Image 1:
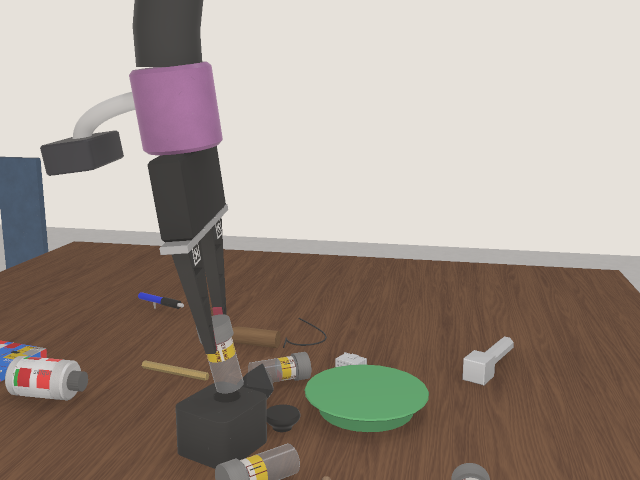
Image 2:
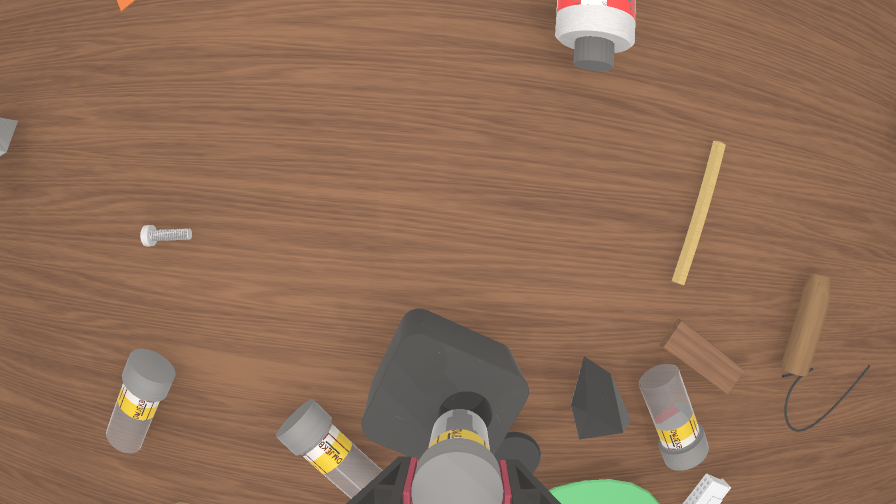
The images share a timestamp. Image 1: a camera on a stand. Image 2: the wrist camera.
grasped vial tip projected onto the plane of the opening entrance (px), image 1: [230, 397]
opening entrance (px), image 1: [227, 396]
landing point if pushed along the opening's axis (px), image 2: [458, 423]

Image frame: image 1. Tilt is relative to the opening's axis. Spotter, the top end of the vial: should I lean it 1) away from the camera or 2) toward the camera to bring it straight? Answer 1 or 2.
1

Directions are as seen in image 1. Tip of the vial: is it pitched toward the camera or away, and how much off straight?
Away, 2.0°
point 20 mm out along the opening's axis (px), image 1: [226, 374]
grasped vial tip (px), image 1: [230, 386]

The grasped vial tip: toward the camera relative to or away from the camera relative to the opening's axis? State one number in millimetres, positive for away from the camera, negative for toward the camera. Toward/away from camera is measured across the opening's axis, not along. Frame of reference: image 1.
-4.1

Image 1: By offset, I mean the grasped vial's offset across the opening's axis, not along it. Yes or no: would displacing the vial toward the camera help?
No
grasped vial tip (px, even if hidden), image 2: [459, 434]
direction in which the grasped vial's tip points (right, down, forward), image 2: [0.04, 0.06, 1.00]
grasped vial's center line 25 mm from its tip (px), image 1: [223, 361]

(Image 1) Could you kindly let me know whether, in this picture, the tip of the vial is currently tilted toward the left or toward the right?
The tip is tilted toward the right.

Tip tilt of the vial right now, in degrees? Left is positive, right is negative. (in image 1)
-12.4°
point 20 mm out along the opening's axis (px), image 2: [469, 437]
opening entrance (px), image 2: [465, 415]

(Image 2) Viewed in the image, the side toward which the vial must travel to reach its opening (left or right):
Right

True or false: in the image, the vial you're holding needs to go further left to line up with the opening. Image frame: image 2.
False
